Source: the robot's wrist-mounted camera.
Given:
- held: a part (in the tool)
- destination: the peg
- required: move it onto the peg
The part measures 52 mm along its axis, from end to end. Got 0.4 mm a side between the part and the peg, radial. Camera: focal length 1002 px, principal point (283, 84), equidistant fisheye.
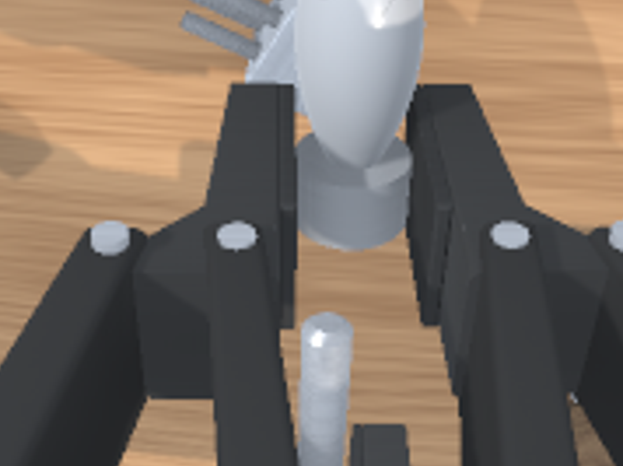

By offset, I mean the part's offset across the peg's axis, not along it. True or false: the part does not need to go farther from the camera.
True

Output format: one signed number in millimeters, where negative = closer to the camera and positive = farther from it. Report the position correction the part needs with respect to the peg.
-2.2

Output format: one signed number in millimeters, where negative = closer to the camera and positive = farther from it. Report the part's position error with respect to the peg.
2.2

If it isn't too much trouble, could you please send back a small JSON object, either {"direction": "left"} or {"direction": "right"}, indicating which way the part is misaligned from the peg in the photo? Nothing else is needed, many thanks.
{"direction": "right"}

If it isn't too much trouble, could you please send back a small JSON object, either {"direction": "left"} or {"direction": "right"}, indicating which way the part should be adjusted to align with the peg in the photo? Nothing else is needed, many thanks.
{"direction": "left"}

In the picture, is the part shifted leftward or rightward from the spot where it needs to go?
It's shifted rightward.
